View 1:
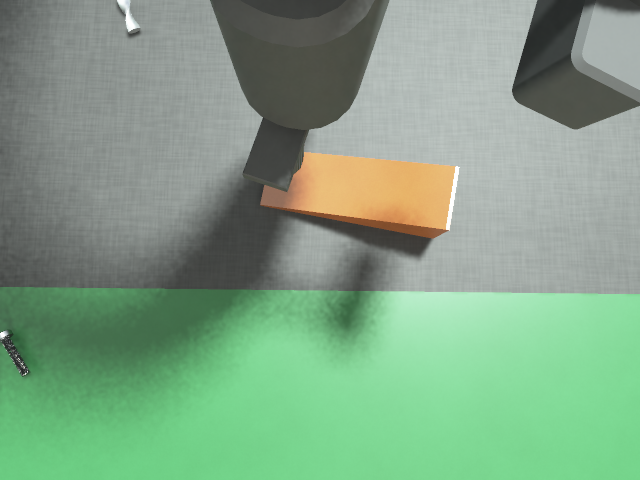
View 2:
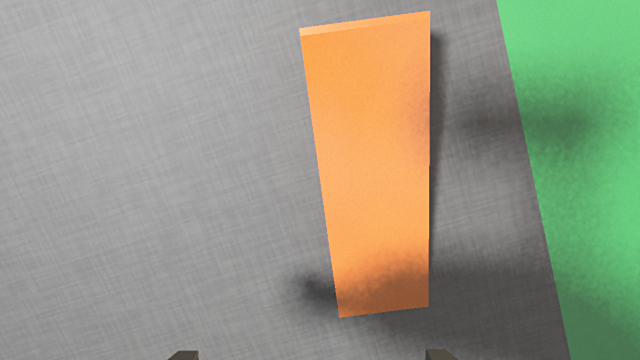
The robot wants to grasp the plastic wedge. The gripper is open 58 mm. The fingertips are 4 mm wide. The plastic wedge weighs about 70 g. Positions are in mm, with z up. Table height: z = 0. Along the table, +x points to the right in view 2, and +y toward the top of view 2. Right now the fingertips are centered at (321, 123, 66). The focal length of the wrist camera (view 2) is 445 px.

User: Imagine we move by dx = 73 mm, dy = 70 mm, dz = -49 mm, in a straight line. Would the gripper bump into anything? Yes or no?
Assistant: Yes

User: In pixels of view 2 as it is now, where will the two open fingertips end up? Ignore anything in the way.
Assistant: (446, 71) and (621, 72)

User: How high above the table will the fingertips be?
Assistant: 17 mm

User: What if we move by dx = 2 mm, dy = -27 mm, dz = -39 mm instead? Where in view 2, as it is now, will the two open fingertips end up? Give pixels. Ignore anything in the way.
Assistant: (235, 353) and (398, 352)

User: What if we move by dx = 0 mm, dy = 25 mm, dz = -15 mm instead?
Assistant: (206, 243) and (416, 243)

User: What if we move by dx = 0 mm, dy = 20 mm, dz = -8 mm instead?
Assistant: (201, 270) and (422, 269)

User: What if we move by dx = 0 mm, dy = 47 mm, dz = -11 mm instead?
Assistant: (196, 167) and (425, 167)
